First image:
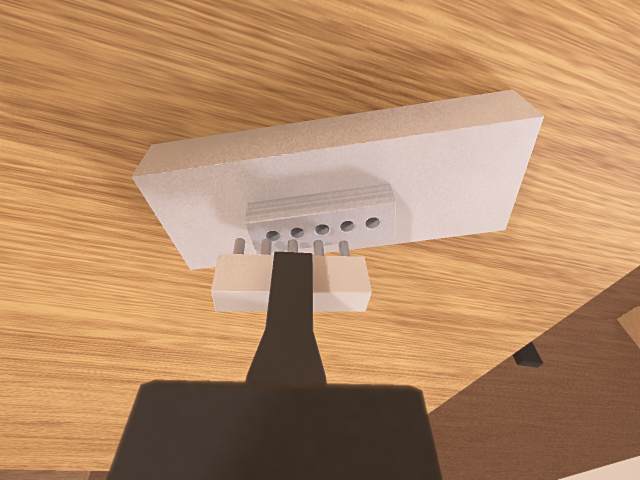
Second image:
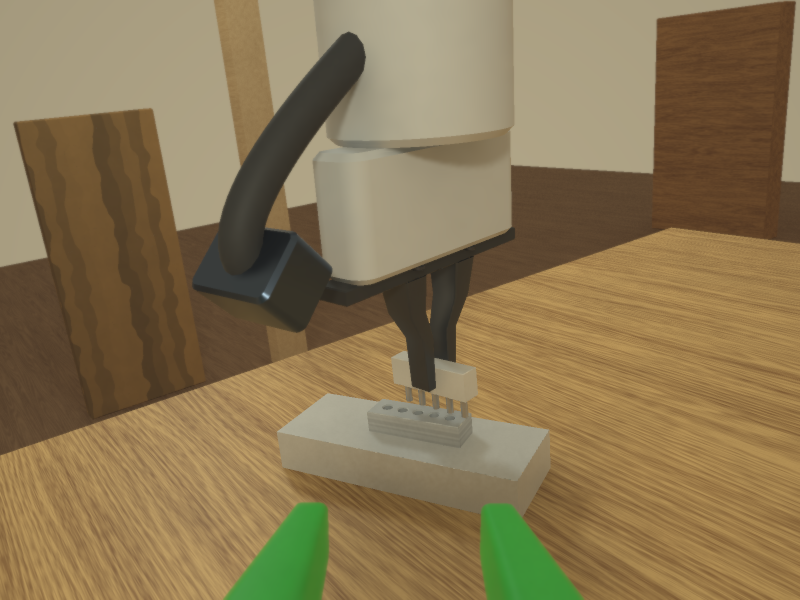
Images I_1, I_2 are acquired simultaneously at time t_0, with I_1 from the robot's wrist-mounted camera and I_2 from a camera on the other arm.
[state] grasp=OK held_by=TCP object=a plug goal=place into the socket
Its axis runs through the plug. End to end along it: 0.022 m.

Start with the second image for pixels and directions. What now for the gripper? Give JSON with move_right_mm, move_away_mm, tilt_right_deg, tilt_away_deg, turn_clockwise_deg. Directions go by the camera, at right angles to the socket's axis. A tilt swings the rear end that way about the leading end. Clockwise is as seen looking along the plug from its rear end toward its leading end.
{"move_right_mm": -8.4, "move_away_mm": 4.5, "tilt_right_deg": 1, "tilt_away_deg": -1, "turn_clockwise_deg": -13}
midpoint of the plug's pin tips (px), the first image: (292, 242)
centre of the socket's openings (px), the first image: (322, 230)
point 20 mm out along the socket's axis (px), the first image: (325, 279)
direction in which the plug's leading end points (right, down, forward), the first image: [-0.06, -0.71, 0.70]
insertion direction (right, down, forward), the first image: [-0.04, -0.70, 0.71]
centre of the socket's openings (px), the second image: (418, 412)
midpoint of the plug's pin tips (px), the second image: (436, 407)
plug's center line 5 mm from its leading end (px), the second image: (435, 397)
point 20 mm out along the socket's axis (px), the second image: (414, 372)
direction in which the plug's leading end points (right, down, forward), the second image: [0.10, 0.95, 0.29]
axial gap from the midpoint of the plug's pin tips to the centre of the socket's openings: 0.004 m
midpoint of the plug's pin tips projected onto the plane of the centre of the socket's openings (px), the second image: (437, 415)
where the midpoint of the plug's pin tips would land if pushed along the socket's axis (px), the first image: (292, 234)
